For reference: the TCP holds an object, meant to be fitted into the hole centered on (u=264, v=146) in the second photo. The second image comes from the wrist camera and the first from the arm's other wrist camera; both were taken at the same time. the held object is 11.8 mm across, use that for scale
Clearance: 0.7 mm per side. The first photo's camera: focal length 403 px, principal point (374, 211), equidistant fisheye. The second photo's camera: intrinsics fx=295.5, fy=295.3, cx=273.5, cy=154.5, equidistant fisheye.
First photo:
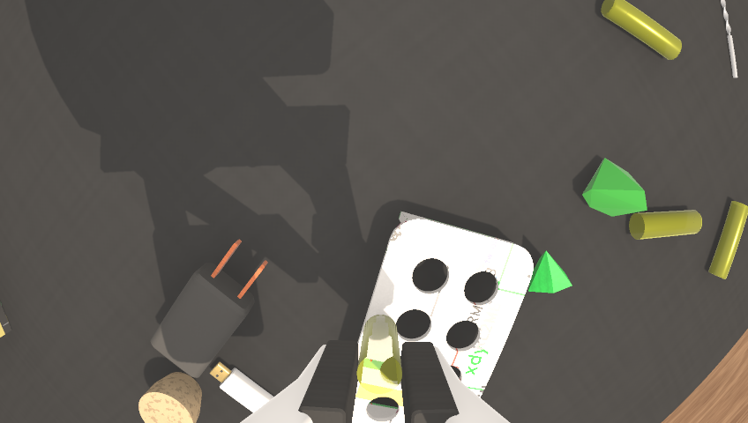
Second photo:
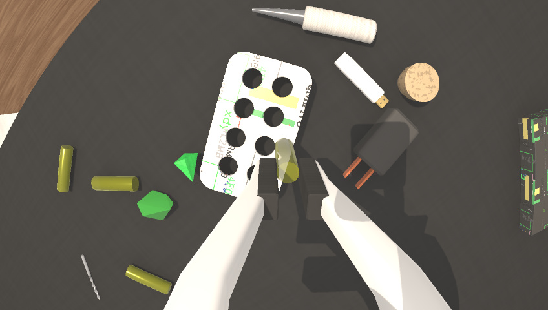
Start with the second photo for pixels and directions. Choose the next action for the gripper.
Swing the object's rear end 4 degrees left and 10 degrees up in the image, pivoting on its leading end. Move the object 12.2 mm left. Then guide it straight in.
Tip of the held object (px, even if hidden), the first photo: (380, 329)
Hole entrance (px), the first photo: (413, 326)
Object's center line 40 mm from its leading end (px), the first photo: (379, 372)
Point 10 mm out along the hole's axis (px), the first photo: (417, 339)
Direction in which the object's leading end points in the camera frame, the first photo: [0.02, 0.00, 1.00]
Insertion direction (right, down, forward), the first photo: [-0.04, -0.17, 0.98]
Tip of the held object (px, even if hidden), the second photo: (283, 146)
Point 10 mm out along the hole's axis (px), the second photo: (263, 148)
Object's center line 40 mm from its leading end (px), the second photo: (287, 171)
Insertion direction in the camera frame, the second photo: [0.04, -0.19, 0.98]
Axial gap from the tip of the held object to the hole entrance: 1.1 mm
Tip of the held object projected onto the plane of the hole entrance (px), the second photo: (283, 146)
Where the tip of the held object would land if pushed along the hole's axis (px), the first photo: (380, 328)
